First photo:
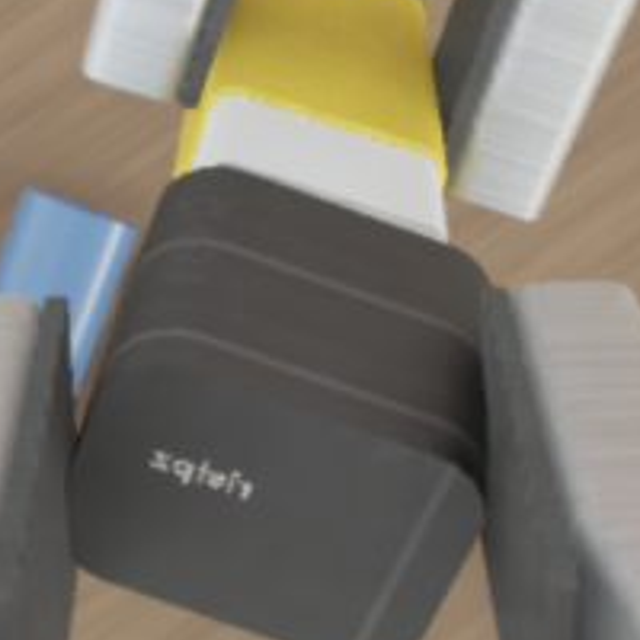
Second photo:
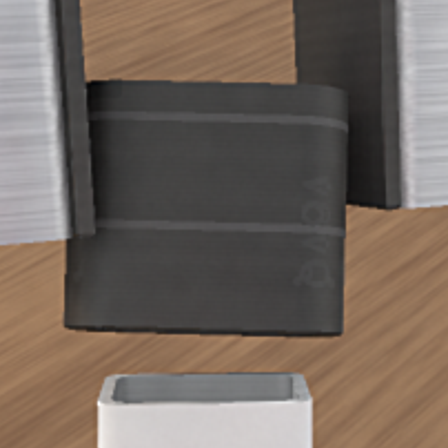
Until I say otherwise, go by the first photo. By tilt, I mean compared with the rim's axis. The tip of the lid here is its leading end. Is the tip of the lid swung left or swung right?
It's swung right.

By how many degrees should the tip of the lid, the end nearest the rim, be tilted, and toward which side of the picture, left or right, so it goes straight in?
5° to the left

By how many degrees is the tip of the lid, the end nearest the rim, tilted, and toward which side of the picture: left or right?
5° to the right

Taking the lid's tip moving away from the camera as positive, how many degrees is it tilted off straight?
-10°

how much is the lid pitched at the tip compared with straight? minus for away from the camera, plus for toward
+10°

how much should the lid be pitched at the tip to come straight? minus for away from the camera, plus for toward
-10°

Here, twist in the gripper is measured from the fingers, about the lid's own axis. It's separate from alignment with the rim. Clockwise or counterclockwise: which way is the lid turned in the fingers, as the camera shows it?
clockwise
